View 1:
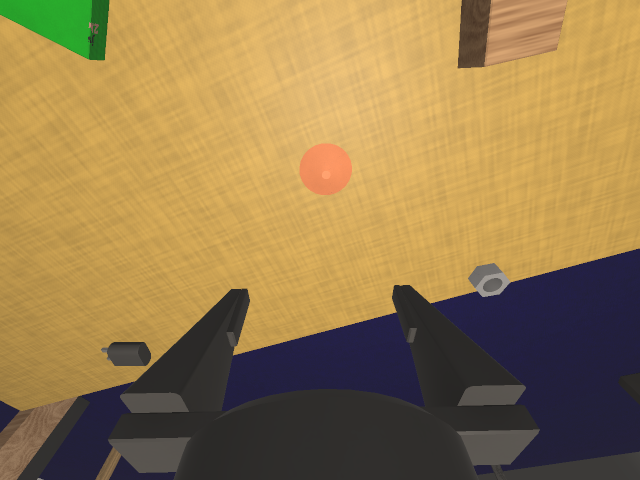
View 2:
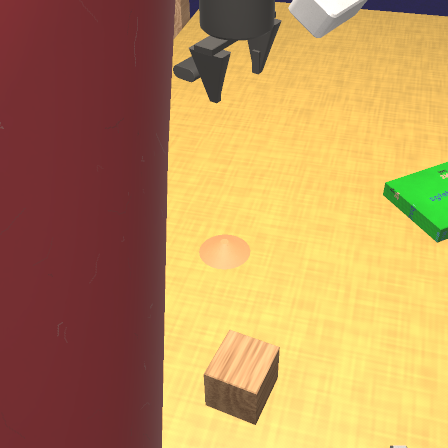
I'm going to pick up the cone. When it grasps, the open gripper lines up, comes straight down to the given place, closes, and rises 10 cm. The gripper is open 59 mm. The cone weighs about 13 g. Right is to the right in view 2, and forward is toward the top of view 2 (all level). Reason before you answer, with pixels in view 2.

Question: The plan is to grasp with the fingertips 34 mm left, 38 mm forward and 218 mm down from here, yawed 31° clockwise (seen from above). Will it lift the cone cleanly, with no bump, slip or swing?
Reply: Open fingertips: (184, 247) and (230, 233)
Their height above the table: -17 mm
Way in: a finger hits the table at (183, 238).
Answer: No.
